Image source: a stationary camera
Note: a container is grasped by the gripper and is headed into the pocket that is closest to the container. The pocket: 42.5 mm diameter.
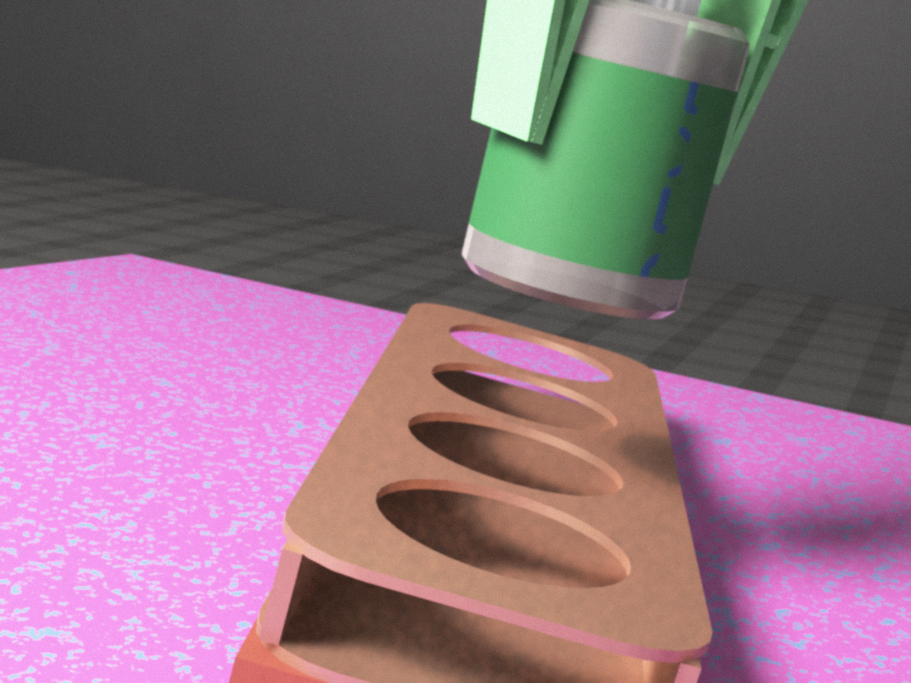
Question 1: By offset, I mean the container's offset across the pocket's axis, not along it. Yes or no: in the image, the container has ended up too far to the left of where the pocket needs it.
No

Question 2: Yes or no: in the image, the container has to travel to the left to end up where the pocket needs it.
Yes

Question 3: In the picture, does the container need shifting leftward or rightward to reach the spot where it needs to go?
It needs shifting leftward.

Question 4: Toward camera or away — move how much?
5.4 mm away from the camera.

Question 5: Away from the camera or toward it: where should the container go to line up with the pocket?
Away from it

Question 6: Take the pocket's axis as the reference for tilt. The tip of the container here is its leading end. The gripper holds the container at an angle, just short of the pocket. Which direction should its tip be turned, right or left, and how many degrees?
Left, 2 degrees
